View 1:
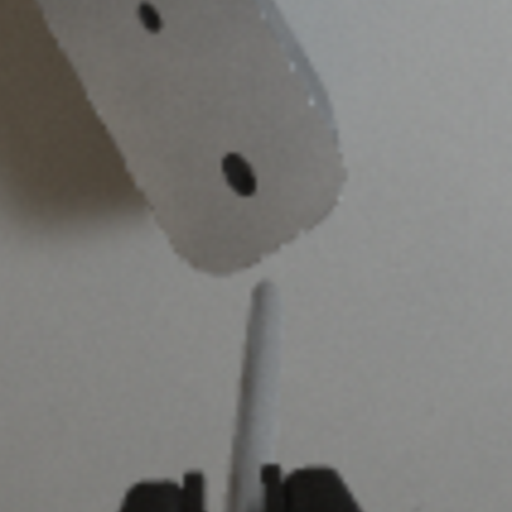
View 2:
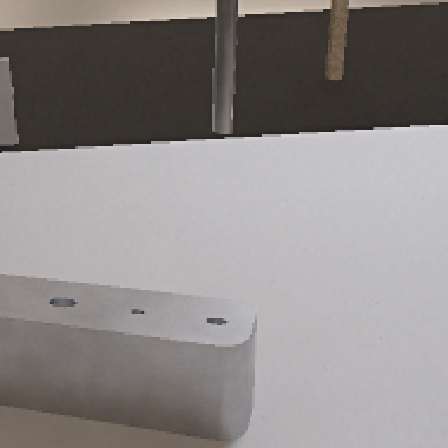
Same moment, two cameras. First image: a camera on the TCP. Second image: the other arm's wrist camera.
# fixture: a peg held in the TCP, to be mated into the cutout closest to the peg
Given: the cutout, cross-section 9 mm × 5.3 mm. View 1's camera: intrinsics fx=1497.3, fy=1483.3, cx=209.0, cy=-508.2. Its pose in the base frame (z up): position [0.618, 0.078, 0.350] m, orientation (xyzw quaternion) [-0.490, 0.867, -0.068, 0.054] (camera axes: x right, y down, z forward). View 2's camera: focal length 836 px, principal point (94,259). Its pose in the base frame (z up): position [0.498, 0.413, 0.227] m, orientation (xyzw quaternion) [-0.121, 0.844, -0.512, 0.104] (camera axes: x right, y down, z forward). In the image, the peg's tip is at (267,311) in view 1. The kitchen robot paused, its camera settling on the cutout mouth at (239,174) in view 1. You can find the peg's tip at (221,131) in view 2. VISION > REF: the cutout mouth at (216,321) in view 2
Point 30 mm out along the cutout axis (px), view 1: (238,223)
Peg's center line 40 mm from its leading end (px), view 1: (251,472)
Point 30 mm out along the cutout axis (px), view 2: (217,255)
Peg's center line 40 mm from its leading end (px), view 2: (226,24)
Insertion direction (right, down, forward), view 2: [0.05, 0.89, 0.45]
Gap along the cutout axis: 79.3 mm
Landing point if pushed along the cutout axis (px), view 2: (218,314)
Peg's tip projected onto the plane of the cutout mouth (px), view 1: (262,158)
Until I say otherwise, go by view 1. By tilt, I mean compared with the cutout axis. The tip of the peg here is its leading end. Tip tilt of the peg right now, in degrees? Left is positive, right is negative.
-3°
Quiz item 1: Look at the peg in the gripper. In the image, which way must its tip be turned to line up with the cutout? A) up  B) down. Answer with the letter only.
B
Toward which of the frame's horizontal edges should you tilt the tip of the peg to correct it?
Toward the bottom edge
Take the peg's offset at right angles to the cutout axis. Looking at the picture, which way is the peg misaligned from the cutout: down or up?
Up
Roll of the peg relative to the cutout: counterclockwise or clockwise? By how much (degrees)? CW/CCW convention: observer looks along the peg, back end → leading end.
Clockwise, 27 degrees
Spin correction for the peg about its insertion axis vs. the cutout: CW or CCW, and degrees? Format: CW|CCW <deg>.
CCW 27
